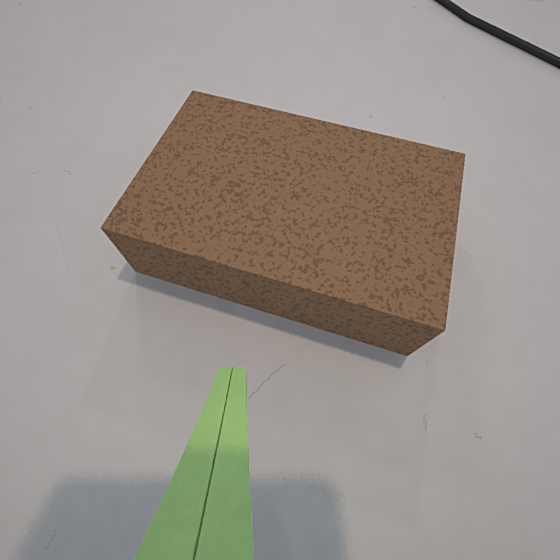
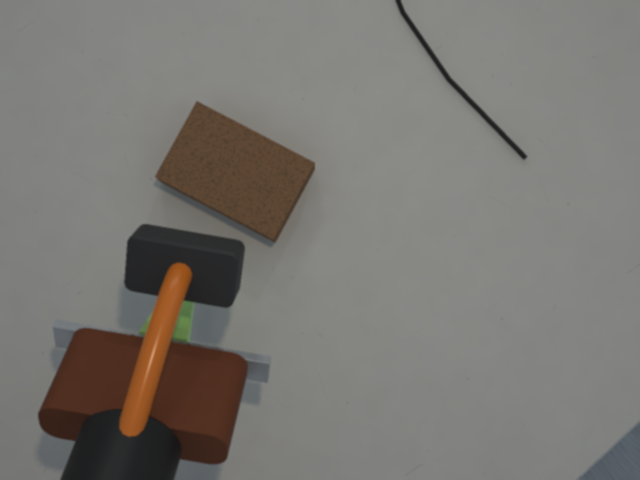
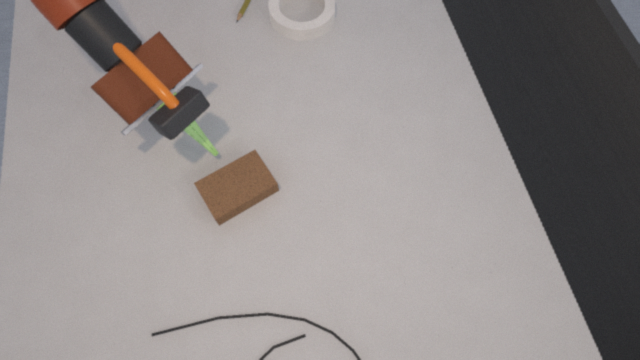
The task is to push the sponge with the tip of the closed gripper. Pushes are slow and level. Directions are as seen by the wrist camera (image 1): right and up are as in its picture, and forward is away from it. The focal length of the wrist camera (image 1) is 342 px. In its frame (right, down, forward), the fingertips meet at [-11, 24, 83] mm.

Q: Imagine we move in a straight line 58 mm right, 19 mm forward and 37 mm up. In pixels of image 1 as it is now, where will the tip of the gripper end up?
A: [436, 236]

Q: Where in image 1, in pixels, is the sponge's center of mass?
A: [293, 215]

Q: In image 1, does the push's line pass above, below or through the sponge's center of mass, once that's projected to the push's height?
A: Below it

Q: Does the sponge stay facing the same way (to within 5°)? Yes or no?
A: No
